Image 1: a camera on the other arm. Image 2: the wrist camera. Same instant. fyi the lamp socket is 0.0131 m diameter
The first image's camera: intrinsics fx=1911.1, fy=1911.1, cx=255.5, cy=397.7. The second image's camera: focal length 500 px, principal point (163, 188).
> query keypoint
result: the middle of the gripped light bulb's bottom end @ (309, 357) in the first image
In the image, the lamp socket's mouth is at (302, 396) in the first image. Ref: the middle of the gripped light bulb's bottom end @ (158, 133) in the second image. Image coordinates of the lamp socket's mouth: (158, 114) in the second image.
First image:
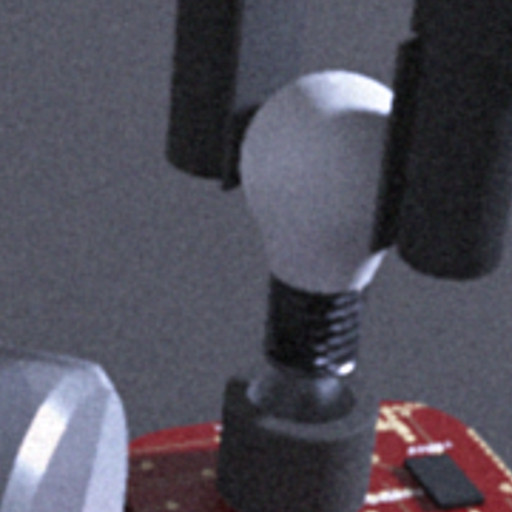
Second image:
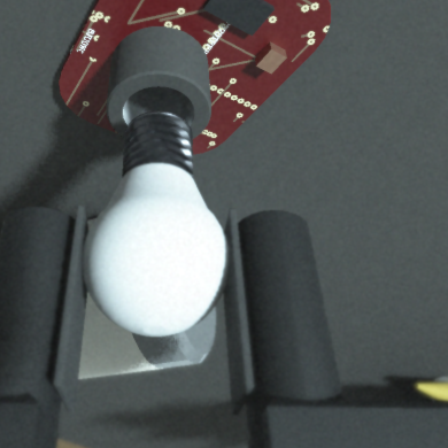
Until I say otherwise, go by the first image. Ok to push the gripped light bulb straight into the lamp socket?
Yes. It's lined up and straight, so slide it straight in.
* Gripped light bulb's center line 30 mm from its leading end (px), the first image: (337, 127)
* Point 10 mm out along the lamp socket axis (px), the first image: (310, 325)
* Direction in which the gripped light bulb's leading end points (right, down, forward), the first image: [-0.09, 0.86, 0.51]
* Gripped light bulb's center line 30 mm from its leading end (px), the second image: (155, 290)
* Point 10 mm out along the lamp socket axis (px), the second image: (158, 155)
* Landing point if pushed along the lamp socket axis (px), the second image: (159, 112)
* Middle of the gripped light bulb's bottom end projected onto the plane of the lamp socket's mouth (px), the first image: (304, 395)
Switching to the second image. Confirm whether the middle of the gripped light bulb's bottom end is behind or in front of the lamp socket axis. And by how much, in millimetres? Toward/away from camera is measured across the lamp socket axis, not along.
In front, 0.5 mm
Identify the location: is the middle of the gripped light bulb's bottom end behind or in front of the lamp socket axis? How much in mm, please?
In front, 0.5 mm
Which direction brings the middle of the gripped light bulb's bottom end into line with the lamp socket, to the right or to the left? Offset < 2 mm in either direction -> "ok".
ok
